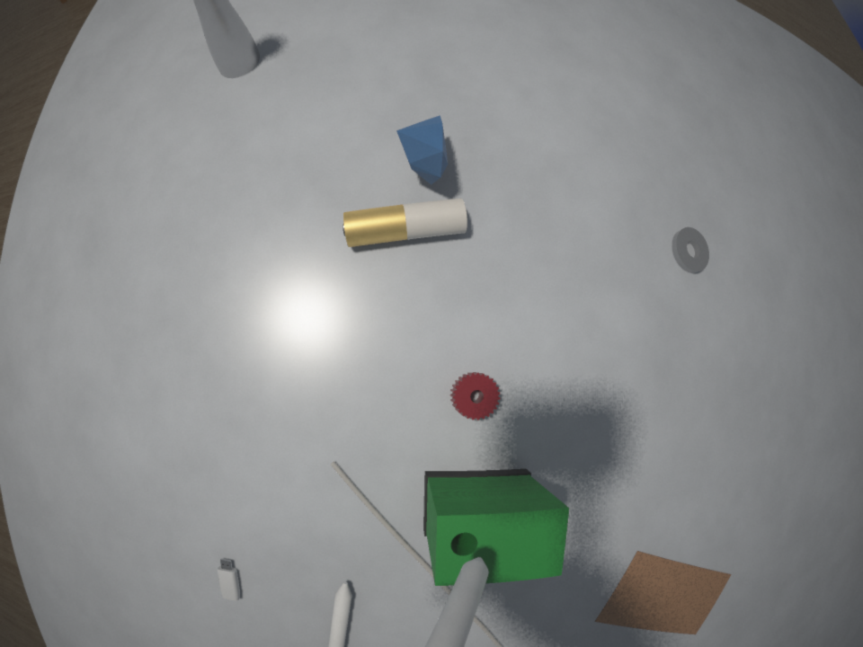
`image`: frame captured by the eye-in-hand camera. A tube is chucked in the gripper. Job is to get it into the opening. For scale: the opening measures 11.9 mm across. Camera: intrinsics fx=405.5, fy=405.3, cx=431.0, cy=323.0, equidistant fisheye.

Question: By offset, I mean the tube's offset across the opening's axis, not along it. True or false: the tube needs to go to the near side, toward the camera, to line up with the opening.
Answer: True
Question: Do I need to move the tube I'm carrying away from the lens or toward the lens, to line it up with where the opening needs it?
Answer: I need to move it toward the lens.
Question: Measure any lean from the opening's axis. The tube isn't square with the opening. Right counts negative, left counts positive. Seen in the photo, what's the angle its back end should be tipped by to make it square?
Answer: -20°
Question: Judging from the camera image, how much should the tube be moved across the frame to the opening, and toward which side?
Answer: 3.4 mm toward the left
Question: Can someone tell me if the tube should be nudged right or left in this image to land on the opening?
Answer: It should be nudged left.
